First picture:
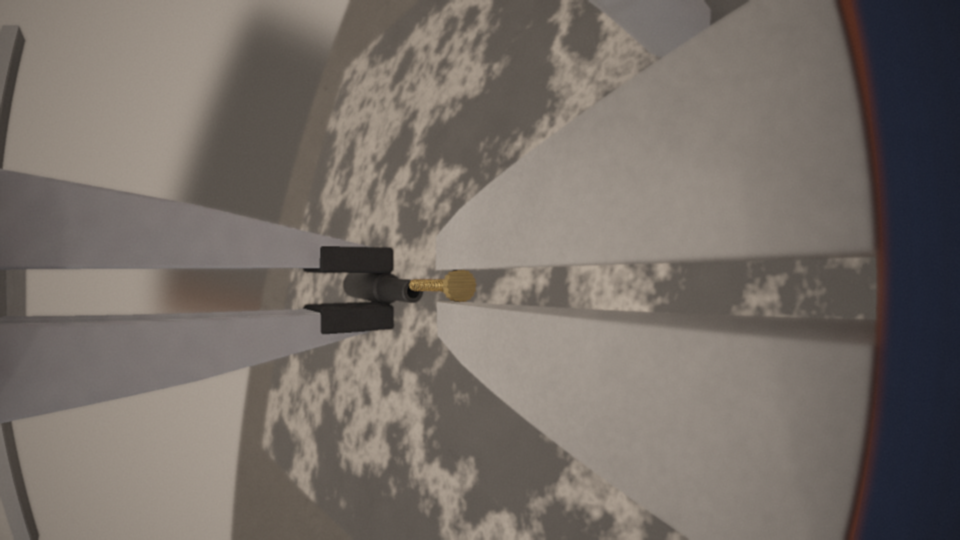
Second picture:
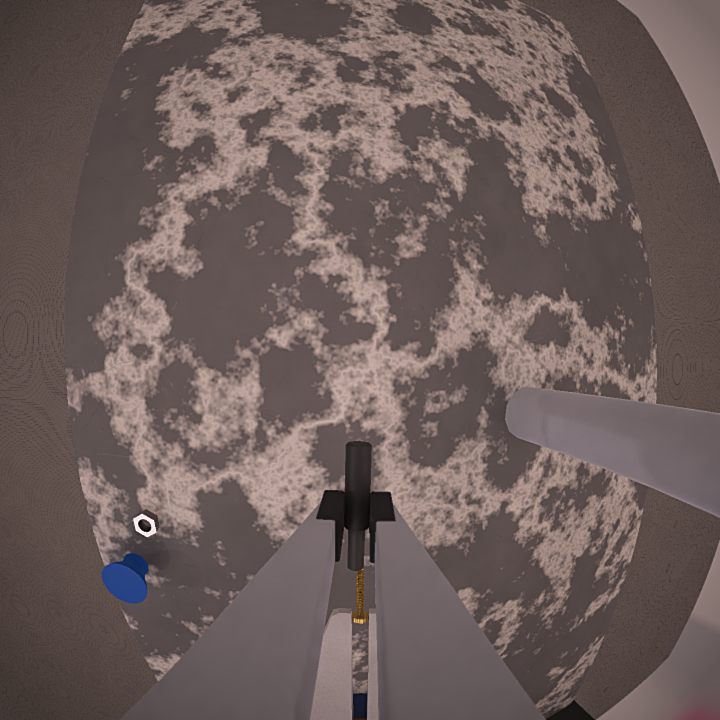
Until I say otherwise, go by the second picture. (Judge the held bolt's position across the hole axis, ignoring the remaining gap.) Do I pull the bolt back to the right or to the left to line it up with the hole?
left
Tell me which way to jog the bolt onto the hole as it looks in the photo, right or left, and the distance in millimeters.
Left, 1.8 millimeters
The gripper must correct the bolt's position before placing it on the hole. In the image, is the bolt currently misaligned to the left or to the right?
To the right
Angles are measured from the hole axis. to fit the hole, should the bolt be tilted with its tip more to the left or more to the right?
right
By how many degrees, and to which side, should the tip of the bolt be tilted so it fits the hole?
1.5° to the right
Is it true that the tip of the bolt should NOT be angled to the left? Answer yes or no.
yes
